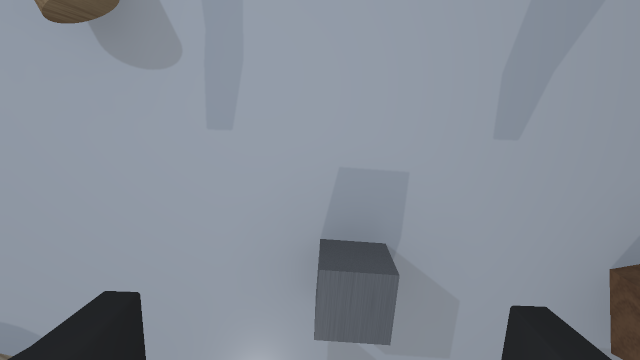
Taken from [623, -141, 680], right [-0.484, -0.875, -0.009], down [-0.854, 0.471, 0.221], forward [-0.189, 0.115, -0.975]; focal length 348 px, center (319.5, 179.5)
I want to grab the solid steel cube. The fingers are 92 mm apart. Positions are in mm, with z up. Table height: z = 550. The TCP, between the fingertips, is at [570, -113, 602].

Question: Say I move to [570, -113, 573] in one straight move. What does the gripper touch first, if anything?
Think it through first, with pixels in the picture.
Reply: Path of the gripper's tip: [323, 339] to [323, 282]
Height above the table: 52 mm to 23 mm
Nothing is in the way.
Answer: Nothing

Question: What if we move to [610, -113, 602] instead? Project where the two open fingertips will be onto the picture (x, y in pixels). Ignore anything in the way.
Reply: [45, 202] and [438, 216]

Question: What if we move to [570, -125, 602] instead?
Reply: [184, 312] and [550, 325]

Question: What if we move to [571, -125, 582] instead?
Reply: [207, 270] and [506, 281]

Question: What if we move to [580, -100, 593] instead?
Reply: [104, 305] and [431, 317]

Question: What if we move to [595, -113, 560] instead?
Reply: [163, 203] and [417, 212]
